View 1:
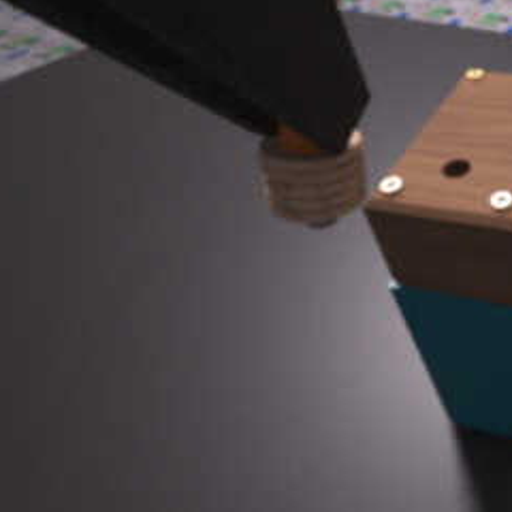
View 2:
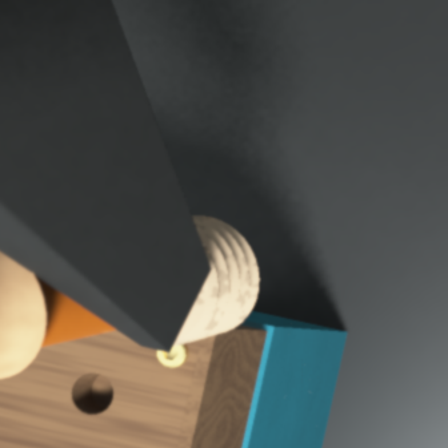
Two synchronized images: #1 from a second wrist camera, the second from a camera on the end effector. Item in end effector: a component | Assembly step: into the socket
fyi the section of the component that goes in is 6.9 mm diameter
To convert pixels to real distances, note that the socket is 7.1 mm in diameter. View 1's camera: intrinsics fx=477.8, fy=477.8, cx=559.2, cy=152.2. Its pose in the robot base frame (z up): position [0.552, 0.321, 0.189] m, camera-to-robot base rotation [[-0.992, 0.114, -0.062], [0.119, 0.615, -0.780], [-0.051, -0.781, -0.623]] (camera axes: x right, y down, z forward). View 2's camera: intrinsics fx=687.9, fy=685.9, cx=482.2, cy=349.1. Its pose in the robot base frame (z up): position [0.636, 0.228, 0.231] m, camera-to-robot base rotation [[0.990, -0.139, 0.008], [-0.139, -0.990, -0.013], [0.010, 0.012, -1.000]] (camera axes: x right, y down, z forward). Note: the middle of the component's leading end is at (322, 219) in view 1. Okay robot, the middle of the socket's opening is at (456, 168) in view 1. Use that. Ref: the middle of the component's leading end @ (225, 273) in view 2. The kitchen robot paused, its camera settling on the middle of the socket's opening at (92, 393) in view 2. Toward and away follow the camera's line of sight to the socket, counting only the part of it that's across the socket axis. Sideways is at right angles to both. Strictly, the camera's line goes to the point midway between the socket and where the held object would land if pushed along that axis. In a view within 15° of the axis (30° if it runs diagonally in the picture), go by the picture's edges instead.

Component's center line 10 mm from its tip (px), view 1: (316, 179)
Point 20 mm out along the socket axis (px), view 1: (439, 98)
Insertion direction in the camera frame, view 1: [0.05, 0.78, 0.62]
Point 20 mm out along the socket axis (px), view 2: (12, 404)
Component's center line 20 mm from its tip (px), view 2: (146, 284)
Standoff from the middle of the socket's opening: 3.9 mm
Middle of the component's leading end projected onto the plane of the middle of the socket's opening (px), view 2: (233, 275)
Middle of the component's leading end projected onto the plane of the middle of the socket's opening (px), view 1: (328, 231)
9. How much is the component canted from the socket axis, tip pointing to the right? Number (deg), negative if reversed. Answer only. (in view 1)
-13.9
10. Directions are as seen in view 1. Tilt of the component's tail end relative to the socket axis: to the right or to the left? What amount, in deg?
13.9 deg right
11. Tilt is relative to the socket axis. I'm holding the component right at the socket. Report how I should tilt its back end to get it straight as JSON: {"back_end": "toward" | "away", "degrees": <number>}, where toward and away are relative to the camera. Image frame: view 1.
{"back_end": "toward", "degrees": 3.9}
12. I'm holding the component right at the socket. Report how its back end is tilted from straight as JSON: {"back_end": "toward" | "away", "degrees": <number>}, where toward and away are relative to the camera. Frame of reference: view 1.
{"back_end": "away", "degrees": 3.9}
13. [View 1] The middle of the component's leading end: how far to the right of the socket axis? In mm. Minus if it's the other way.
-30.6
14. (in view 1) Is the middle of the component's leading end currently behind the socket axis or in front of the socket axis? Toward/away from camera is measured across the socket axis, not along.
In front
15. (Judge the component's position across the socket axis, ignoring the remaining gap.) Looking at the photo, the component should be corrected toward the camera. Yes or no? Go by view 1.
No
